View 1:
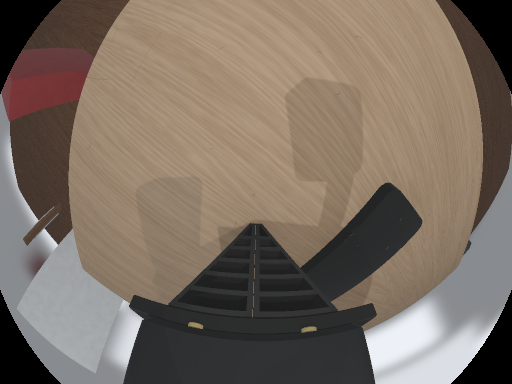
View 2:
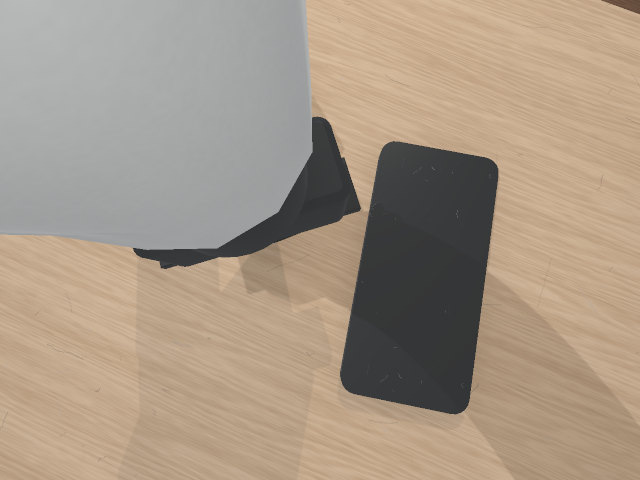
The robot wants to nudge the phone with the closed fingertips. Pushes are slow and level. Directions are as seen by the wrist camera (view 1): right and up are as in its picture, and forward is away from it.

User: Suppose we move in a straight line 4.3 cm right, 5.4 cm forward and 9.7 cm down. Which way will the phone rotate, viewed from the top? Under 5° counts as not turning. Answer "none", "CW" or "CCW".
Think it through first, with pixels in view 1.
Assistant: The push goes from [255, 229] to [296, 304].
In view 1, it goes mostly down.
The center of mass is at [345, 268].
The push's line passes left of the center of mass.
Pushing down, left of the center of mass, turns it counterclockwise.
Answer: CCW

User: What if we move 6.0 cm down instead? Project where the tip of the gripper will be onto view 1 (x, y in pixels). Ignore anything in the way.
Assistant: [255, 312]
